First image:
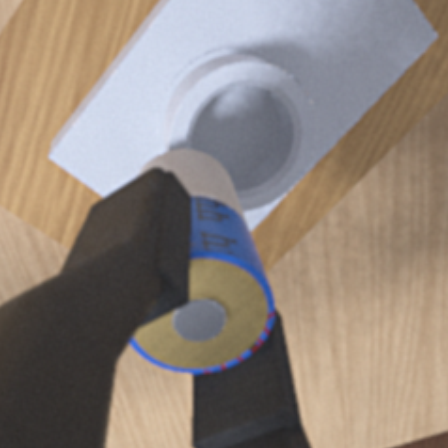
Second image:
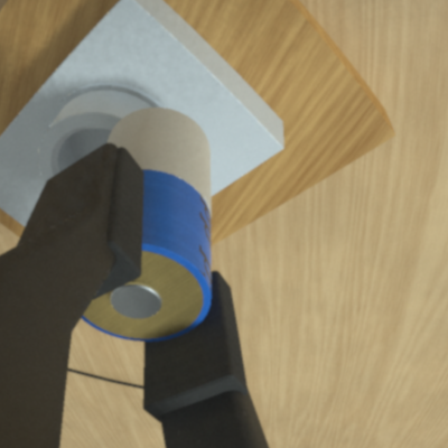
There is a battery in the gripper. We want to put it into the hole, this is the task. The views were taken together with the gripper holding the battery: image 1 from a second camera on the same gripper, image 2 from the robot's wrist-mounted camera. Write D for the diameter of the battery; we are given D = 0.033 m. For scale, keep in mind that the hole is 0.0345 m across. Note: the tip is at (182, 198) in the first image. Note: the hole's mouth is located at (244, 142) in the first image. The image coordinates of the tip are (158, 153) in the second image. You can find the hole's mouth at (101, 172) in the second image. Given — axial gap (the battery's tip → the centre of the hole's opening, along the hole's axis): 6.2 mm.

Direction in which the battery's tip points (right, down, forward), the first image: [-0.08, -0.52, 0.85]
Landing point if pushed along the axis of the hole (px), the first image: (179, 191)

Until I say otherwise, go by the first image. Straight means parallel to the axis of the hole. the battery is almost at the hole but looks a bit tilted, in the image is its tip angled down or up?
its tip is angled up.

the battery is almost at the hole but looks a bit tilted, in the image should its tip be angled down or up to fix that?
its tip should be angled down.
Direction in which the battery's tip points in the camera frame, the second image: [0.10, -0.66, 0.75]

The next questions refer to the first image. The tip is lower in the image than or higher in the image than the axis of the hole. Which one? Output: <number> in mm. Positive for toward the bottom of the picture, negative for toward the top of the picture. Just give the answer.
+15.3

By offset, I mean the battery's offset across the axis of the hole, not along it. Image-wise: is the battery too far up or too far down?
Too far down
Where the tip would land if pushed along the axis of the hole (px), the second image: (161, 142)
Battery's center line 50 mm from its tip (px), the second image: (141, 264)
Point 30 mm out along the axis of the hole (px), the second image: (75, 229)
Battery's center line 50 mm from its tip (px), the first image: (195, 288)

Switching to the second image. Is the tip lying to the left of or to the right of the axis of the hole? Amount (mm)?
Right, 15.2 mm
